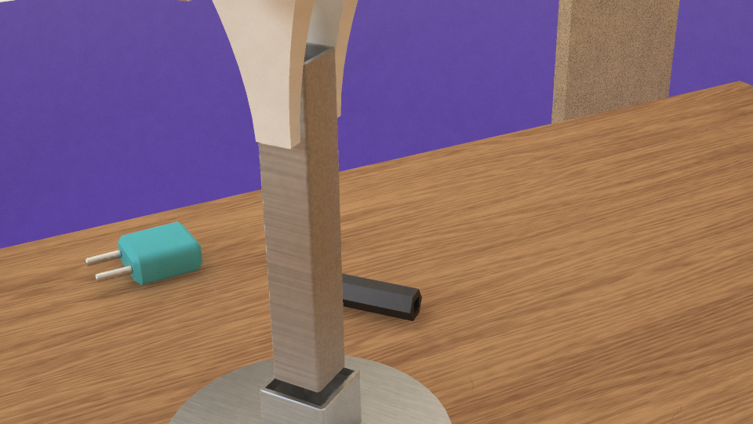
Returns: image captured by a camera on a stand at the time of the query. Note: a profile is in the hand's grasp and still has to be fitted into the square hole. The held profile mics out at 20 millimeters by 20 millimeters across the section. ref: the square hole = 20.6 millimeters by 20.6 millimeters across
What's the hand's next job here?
It's lined up and straight, so guide it straight in.
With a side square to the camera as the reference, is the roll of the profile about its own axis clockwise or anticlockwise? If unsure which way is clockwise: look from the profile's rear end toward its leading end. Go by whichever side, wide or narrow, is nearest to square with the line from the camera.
Clockwise
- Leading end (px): (310, 371)
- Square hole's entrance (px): (310, 379)
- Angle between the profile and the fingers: 1°
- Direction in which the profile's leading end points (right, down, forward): [0.01, 0.89, 0.45]
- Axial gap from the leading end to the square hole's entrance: 3.5 mm
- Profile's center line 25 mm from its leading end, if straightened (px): (306, 314)
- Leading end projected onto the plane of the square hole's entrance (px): (310, 378)
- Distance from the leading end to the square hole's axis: 0.3 mm
